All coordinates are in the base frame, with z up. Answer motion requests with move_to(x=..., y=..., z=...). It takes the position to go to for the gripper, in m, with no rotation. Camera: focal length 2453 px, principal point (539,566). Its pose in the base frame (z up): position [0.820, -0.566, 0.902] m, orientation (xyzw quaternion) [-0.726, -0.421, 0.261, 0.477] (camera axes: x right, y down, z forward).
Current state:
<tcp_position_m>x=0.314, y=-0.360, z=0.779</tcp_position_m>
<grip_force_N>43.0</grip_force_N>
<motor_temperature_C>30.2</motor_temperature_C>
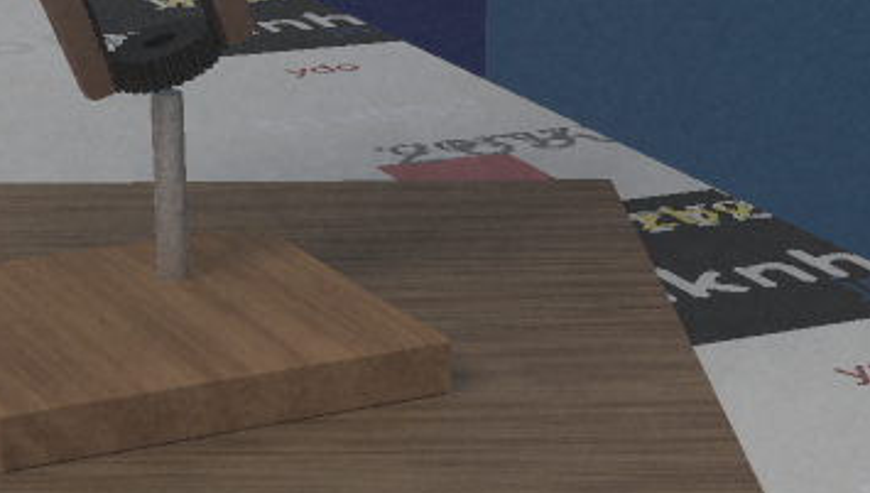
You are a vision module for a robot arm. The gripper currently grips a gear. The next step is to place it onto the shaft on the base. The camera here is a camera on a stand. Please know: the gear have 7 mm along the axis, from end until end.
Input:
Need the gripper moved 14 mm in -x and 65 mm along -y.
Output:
move_to(x=0.300, y=-0.425, z=0.779)
